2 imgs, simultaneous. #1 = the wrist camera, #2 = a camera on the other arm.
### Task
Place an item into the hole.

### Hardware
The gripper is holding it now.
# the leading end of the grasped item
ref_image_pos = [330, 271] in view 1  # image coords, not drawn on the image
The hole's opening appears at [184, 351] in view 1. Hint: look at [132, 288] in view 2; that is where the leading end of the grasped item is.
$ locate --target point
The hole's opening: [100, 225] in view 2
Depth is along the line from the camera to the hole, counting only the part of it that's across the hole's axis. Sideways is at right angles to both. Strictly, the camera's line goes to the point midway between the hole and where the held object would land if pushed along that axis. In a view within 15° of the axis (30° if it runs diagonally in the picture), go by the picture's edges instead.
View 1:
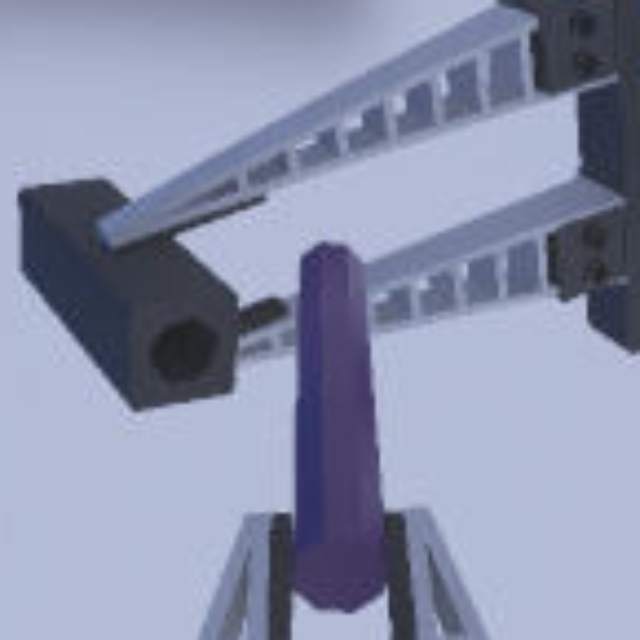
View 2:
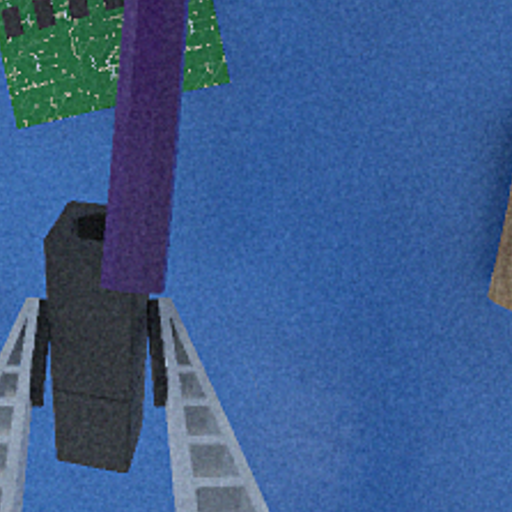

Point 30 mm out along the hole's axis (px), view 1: [268, 439]
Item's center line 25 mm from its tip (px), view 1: [332, 341]
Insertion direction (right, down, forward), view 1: [-0.50, -0.49, 0.71]
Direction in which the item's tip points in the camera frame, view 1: [-0.04, -0.55, 0.83]
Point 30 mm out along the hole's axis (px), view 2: [100, 79]
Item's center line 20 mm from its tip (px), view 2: [143, 166]
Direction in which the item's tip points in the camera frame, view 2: [-0.08, 0.99, 0.12]
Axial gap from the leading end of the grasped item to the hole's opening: 2.6 mm
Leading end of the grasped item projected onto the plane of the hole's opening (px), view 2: [132, 301]
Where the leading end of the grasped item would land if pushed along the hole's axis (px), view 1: [322, 265]

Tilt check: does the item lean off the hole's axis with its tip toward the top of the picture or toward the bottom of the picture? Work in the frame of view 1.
Up

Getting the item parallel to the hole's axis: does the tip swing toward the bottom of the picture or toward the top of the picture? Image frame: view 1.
Down

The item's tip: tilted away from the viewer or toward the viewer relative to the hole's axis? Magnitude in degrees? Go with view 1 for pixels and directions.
19 deg away

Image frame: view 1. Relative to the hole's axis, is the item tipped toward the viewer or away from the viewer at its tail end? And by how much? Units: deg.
19 deg toward

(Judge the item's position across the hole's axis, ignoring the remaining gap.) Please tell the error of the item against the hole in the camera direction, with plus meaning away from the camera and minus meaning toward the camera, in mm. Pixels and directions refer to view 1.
+8.8 mm

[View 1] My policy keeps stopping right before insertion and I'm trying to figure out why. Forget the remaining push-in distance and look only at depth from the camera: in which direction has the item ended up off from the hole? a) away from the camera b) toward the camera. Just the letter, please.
a

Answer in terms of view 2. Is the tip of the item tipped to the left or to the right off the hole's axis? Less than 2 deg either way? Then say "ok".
Left
